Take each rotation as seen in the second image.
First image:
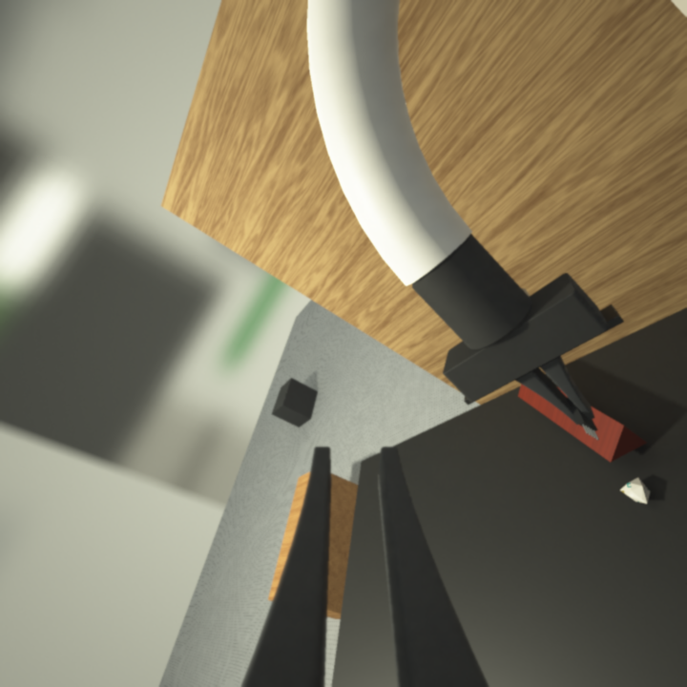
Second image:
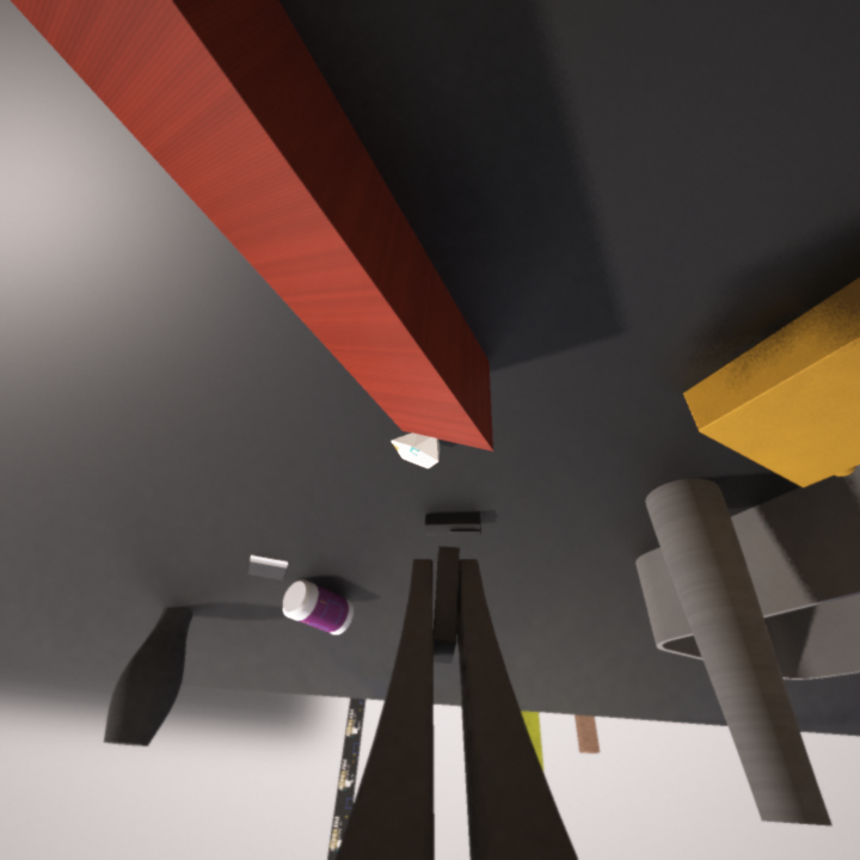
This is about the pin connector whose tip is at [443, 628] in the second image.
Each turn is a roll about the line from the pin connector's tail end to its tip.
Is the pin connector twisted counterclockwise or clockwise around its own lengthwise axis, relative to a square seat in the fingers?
Clockwise
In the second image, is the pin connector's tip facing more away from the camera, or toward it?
Away
